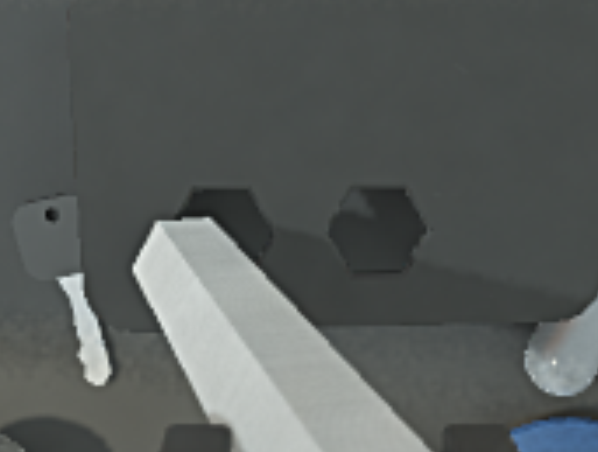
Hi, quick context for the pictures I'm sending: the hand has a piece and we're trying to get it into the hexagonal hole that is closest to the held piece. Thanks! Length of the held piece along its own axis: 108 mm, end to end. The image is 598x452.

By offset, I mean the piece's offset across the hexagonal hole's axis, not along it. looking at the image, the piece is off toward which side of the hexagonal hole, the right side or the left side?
the left side
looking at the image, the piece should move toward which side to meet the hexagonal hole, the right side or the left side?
the right side
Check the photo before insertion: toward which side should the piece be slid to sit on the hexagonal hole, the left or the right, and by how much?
The right, 7.8 mm
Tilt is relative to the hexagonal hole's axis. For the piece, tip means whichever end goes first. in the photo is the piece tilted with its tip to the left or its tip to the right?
left
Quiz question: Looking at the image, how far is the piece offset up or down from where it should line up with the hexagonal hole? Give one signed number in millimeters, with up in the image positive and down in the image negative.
-3.9 mm
